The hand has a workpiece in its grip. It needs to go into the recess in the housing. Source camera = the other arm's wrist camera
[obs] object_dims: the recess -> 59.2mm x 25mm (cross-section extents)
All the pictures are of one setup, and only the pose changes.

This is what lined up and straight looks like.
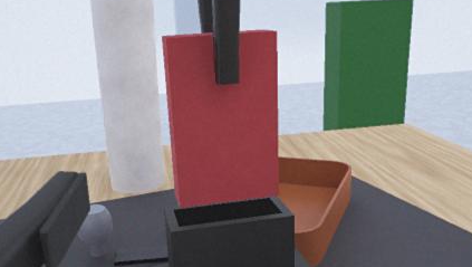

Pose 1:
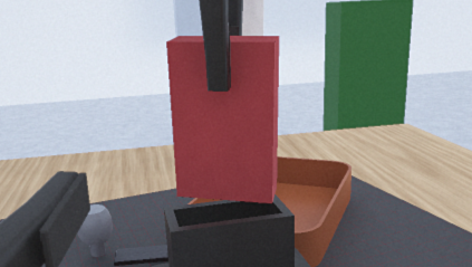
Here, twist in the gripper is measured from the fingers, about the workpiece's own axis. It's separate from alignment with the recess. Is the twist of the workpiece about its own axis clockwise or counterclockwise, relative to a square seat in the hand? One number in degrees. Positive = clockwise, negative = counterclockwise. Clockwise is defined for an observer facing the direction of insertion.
0
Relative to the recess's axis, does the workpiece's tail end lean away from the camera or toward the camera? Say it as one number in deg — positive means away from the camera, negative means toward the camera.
-4
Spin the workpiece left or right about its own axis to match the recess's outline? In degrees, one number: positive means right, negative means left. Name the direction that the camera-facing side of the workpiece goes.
25
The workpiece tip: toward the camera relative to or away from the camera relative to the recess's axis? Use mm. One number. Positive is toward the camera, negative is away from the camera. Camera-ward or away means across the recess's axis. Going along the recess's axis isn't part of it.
-11.7

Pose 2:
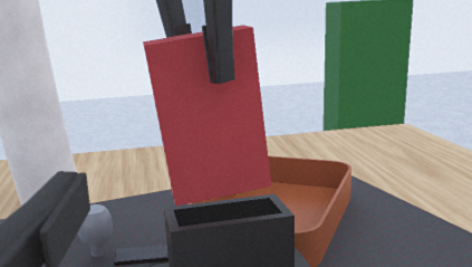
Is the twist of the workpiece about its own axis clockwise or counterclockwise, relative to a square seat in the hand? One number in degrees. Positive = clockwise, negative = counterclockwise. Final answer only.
24
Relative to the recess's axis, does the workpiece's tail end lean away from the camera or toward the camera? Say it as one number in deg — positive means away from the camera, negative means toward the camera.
-2
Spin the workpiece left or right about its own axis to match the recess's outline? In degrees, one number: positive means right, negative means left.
2
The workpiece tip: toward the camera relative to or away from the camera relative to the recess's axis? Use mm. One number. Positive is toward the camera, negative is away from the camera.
-9.1

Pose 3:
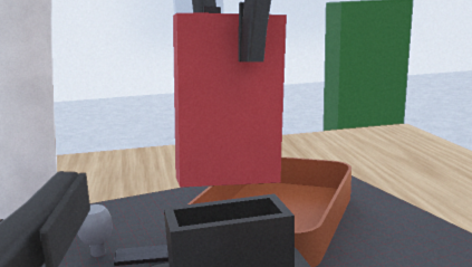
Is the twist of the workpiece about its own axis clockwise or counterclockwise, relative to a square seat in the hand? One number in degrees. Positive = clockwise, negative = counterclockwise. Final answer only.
26
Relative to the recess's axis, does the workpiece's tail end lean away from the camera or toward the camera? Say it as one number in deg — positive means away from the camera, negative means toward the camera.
5
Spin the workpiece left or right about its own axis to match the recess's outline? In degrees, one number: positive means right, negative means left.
1
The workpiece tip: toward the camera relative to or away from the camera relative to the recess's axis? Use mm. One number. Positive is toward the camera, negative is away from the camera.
-0.1

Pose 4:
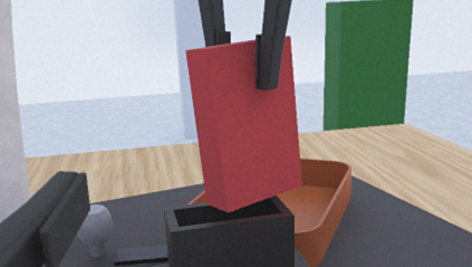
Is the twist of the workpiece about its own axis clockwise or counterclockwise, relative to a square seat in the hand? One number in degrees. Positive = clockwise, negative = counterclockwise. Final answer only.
14
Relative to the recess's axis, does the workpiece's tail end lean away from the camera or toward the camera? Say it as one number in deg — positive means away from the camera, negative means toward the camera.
2
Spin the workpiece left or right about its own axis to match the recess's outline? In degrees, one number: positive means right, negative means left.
-22
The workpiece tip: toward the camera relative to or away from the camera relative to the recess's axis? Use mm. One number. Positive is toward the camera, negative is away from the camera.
-14.4

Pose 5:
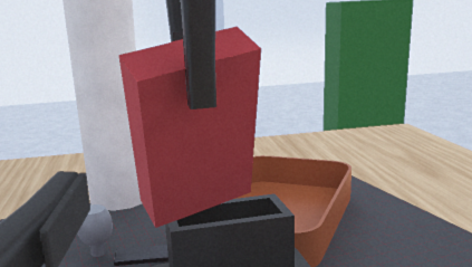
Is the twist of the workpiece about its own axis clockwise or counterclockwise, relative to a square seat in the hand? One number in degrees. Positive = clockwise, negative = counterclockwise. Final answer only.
-14
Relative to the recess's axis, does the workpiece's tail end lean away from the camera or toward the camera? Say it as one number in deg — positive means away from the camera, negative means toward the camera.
-25
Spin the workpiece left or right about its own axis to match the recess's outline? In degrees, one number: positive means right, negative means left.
-15
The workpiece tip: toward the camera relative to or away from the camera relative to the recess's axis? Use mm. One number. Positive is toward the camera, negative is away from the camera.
11.8
